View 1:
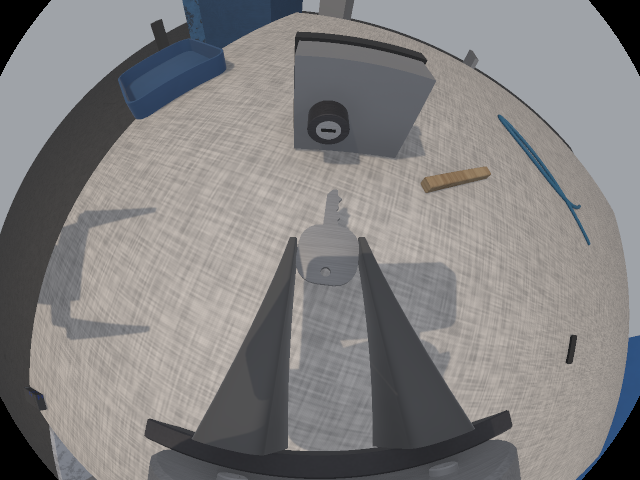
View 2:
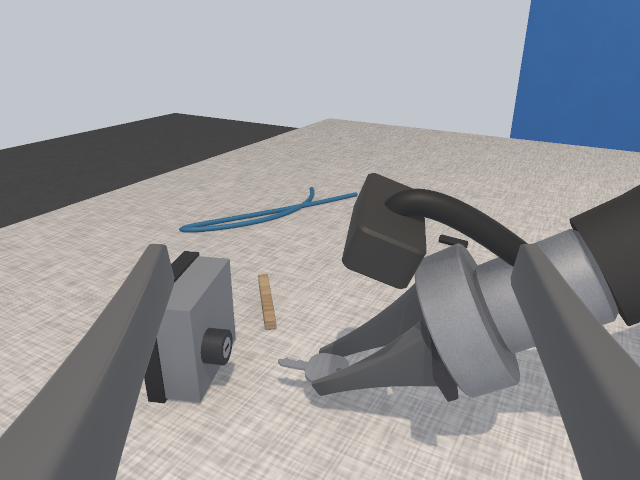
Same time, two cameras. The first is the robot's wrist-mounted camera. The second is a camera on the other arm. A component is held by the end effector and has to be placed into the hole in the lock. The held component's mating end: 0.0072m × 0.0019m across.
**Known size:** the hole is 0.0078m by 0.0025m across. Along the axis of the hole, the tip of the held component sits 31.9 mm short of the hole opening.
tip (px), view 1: (335, 190)
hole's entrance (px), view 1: (328, 130)
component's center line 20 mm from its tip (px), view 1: (330, 228)
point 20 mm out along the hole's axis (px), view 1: (328, 158)
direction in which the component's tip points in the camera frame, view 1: [0.13, -0.92, 0.36]
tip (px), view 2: (278, 360)
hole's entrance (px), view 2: (226, 347)
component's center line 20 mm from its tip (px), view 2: (308, 366)
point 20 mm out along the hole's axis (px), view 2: (257, 350)
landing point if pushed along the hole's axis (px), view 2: (230, 355)
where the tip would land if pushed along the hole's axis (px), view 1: (334, 143)

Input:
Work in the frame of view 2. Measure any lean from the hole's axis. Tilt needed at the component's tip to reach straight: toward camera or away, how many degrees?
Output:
Toward, 5°

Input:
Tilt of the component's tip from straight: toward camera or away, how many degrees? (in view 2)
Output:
Away, 5°

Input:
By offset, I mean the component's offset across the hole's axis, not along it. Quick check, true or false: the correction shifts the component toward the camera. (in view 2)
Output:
True

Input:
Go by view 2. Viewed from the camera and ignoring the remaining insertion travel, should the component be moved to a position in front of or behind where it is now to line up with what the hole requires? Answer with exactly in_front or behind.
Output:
in_front

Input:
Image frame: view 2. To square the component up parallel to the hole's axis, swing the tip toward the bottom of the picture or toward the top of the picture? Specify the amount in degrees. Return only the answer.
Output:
down, 4°

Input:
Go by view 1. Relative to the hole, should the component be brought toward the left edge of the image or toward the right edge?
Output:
It should be brought toward the left edge.
